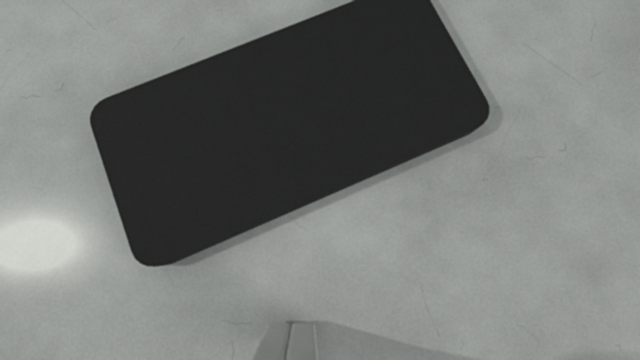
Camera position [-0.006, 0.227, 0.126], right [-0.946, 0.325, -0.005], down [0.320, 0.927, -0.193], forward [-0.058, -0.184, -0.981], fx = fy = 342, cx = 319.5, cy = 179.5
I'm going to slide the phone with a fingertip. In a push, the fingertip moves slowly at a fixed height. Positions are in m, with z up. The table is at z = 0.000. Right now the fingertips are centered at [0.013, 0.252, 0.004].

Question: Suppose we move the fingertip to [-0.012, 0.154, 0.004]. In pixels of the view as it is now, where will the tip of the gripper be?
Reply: [273, 61]

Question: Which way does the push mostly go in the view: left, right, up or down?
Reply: up

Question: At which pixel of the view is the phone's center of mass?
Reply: [290, 116]

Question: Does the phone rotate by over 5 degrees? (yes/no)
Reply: yes

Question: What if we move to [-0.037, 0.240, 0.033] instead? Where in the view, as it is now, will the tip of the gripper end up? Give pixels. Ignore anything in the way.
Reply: [447, 255]

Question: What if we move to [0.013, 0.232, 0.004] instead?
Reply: [273, 279]
